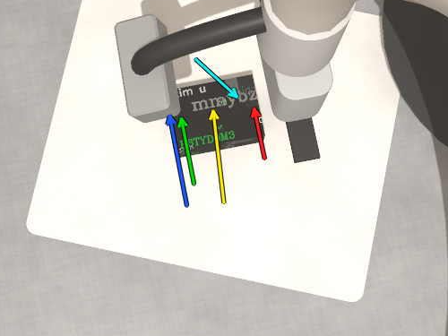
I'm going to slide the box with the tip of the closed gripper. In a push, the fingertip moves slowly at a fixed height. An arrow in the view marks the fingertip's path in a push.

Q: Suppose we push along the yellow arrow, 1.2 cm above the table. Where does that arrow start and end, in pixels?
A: From (223, 202) to (213, 111)

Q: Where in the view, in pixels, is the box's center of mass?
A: (213, 116)

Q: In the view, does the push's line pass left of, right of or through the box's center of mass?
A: Through it

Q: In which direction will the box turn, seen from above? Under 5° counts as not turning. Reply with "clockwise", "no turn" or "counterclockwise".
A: no turn
